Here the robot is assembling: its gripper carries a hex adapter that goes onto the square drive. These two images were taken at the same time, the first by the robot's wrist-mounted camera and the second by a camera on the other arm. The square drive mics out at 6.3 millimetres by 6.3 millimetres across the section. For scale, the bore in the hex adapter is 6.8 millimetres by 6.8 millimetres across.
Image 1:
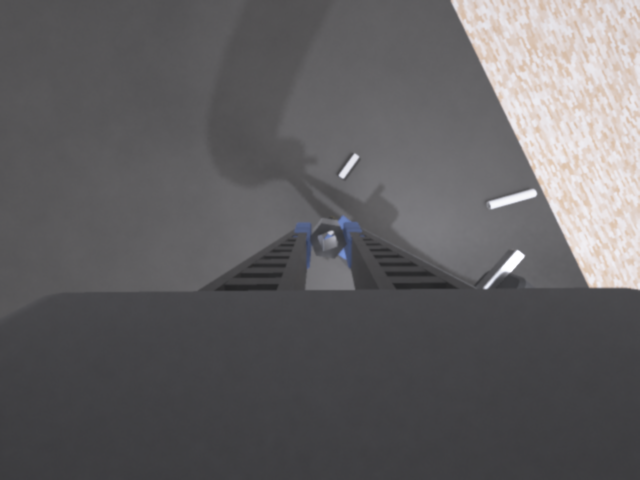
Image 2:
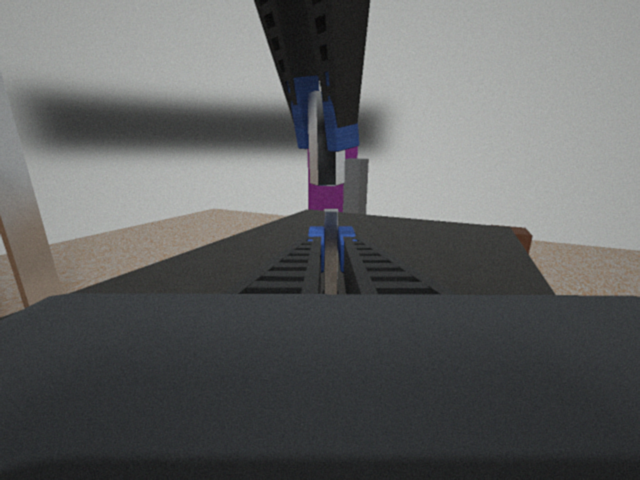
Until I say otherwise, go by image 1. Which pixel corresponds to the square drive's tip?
[330, 227]

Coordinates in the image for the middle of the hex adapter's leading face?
[327, 231]

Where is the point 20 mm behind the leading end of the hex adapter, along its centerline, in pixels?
[327, 236]

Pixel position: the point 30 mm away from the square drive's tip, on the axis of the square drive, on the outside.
[329, 230]

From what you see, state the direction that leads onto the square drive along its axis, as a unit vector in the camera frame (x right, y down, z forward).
[0.04, -0.10, 0.99]

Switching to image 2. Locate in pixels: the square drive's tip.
[331, 210]

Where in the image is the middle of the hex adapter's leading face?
[327, 183]

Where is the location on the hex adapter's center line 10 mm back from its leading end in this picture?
[327, 160]

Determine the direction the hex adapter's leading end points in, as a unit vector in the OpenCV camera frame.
[0.01, 0.94, 0.35]

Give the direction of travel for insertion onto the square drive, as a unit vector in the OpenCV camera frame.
[0.00, 0.95, 0.30]

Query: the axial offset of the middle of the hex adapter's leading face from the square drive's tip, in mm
12 mm

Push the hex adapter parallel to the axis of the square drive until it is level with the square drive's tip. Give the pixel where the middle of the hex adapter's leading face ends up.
[327, 210]

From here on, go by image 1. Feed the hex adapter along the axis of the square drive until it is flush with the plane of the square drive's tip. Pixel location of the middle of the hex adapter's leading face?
[327, 230]

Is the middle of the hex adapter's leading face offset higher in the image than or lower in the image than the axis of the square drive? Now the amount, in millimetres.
lower, 1 mm

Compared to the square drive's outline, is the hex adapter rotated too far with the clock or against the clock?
with

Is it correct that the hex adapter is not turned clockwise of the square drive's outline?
No

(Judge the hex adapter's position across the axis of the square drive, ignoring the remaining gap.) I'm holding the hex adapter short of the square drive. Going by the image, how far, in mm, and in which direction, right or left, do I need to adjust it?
1 mm, right

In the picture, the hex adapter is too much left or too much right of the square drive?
Too much left

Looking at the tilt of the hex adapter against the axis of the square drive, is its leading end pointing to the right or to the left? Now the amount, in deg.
left, 1.9°

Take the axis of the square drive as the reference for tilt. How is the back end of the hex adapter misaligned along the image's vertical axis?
Tilted down
